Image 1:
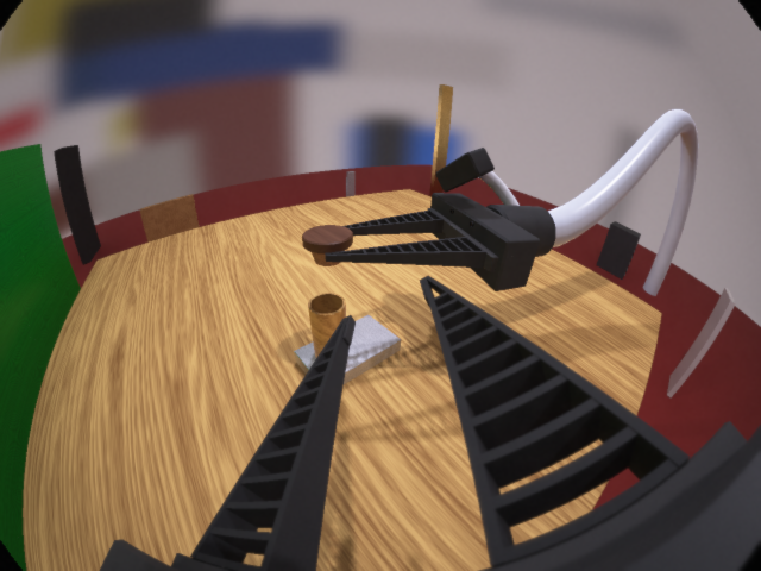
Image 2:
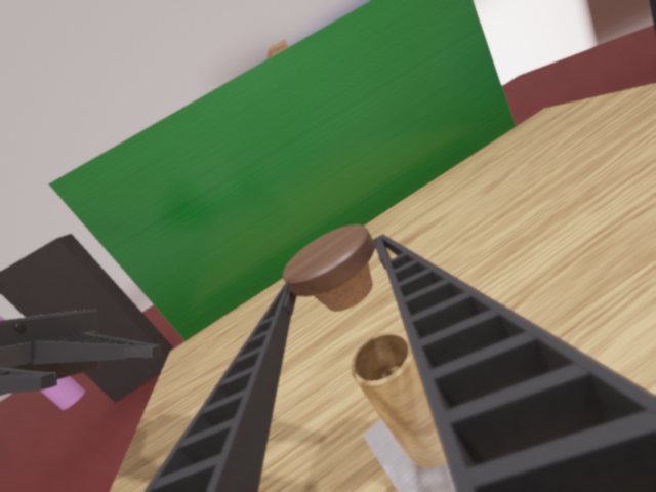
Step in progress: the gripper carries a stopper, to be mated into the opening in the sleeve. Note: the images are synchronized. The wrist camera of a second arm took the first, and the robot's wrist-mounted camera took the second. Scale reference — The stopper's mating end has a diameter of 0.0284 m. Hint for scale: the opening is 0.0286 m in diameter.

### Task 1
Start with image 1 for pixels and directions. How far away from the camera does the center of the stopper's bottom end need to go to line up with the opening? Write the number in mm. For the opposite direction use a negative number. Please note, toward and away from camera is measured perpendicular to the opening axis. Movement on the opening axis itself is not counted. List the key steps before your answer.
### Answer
Image 1: leading end at (328,259), opening at (326,303)
Image 2: leading end at (349,293), opening at (380,356)
Let g be the gap along the axis, d the offset away from image 1's camera, and s the offset to the right in image 1
s ≈ 3.8 mm
In image 1 it looks 34.8 mm out along the axis: 0.81 g + 0.59 d - 0.01 s = 34.8
In image 2 it looks 3.0 mm across the axis (right is positive): 0.94 d - 0.35 s = 3.0
Solving: g = 39.7 mm, d = 4.6 mm
Answer: -4.6
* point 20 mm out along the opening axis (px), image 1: (325,283)
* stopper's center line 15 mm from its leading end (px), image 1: (327,242)
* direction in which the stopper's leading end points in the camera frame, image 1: [-0.04, 0.84, 0.54]
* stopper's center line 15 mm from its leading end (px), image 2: (332,266)
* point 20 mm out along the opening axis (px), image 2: (361,325)
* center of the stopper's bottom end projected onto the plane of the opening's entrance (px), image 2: (389,358)
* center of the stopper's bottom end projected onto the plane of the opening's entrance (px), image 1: (330,299)
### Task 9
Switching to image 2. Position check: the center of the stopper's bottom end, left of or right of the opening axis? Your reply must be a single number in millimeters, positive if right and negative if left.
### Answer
3.1
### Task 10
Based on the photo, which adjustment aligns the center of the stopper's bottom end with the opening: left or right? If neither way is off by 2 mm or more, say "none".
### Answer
left
